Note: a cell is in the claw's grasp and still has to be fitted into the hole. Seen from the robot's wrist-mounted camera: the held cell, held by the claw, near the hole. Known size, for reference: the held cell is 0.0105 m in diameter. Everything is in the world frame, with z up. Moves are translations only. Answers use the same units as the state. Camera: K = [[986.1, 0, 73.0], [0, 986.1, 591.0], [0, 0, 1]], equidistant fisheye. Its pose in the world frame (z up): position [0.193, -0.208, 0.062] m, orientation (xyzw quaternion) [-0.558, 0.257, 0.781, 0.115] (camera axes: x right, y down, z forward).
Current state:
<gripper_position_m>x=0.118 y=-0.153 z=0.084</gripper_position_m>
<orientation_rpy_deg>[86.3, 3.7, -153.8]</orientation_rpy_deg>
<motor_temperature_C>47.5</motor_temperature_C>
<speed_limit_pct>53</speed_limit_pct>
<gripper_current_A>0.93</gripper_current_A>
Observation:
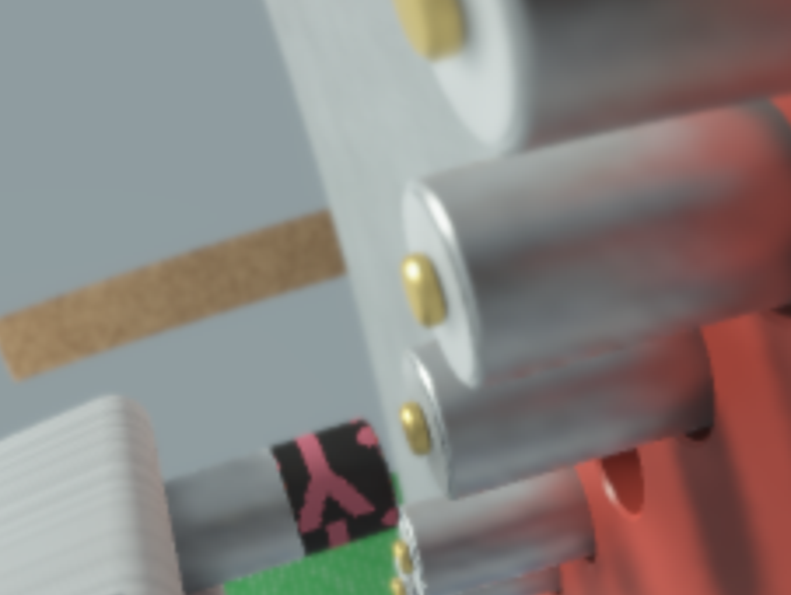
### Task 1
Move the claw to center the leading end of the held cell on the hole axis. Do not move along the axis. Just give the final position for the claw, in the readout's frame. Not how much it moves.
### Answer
x=0.121 y=-0.159 z=0.084
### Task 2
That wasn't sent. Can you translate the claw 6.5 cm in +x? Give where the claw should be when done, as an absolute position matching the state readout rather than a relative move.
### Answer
x=0.183 y=-0.153 z=0.084
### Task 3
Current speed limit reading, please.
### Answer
53%
